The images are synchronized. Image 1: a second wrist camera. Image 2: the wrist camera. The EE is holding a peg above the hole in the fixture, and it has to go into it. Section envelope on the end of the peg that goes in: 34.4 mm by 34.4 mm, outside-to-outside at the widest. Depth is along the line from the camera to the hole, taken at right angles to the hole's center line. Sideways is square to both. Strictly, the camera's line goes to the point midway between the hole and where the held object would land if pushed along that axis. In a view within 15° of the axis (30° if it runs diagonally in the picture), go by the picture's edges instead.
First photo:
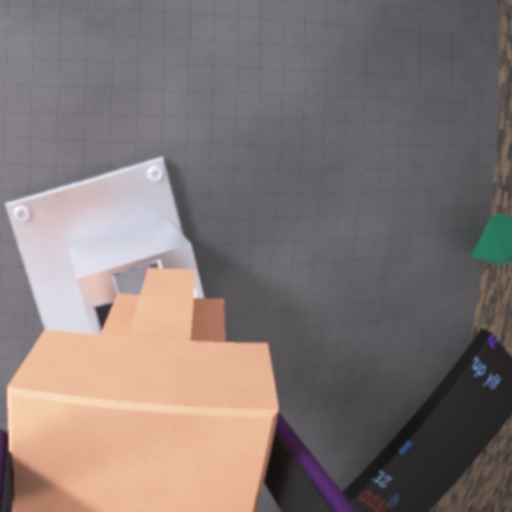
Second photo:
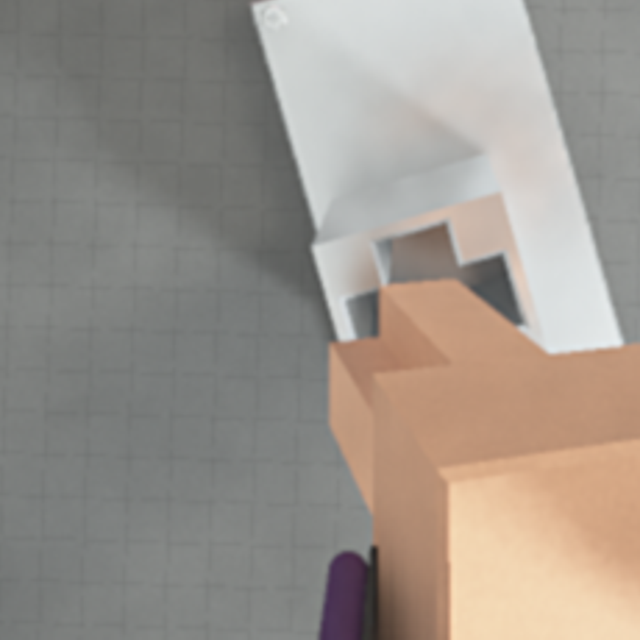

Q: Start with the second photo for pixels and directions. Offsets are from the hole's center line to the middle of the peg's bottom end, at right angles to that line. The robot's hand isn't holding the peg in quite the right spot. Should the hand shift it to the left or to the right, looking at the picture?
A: It should shift it to the right.
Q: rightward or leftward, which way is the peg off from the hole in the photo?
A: leftward
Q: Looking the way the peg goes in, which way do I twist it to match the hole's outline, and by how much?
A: Counterclockwise, 16°
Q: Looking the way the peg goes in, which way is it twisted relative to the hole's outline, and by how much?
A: Clockwise, 16°
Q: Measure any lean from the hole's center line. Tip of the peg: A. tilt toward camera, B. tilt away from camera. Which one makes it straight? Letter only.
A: A
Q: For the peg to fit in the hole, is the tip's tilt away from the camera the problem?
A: Yes
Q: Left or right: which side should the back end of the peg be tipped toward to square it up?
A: Left
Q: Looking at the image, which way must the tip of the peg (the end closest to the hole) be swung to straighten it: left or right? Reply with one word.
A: right
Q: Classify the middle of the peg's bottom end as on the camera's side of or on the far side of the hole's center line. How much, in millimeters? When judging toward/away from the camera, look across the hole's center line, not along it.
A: 5.1 mm to the far side
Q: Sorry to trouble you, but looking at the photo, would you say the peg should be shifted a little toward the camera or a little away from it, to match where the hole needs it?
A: toward
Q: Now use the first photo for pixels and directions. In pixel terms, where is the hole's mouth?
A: (148, 314)
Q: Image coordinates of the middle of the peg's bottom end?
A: (168, 317)
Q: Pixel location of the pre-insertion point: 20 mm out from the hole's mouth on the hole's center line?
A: (159, 335)
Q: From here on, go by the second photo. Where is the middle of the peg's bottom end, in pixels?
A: (418, 373)
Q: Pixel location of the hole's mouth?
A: (434, 313)
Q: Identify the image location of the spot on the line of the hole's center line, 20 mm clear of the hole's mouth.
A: (435, 352)
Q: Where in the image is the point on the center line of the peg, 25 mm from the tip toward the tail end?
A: (460, 426)
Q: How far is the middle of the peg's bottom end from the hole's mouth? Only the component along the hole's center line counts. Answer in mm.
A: 17.4 mm
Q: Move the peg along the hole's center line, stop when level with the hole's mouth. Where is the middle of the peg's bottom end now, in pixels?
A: (418, 338)
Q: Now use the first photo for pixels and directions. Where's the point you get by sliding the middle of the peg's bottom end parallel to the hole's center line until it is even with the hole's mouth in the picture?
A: (158, 300)
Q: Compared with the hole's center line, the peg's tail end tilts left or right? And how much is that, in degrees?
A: 16 deg left
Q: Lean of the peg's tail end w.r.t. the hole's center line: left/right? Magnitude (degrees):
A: 16 deg left
